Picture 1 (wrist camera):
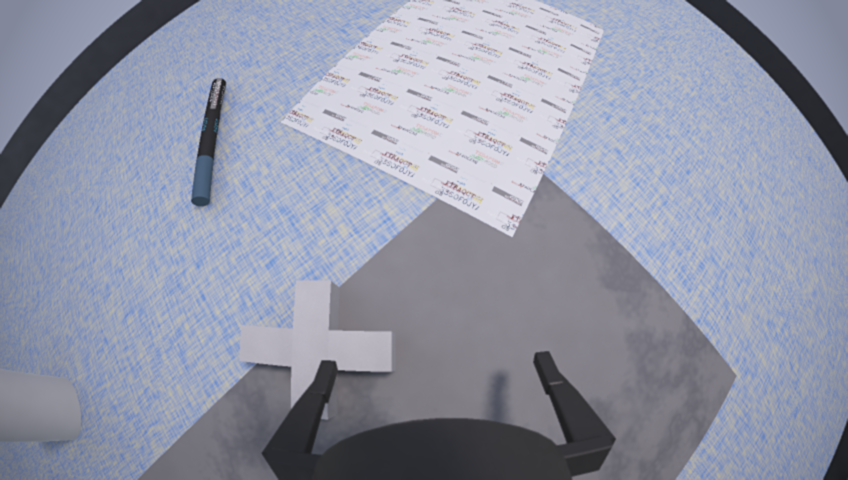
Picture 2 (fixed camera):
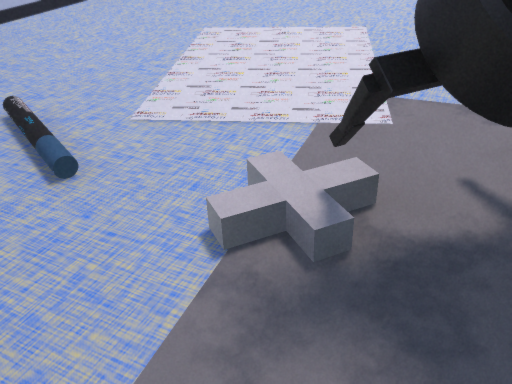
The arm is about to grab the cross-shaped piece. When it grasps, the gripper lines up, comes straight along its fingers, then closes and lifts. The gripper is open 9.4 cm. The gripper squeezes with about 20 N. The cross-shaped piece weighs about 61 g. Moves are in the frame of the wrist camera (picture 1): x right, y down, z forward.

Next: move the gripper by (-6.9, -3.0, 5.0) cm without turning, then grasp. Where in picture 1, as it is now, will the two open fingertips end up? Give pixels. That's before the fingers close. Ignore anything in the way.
(254, 286) and (395, 284)

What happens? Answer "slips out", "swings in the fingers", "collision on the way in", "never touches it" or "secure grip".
secure grip
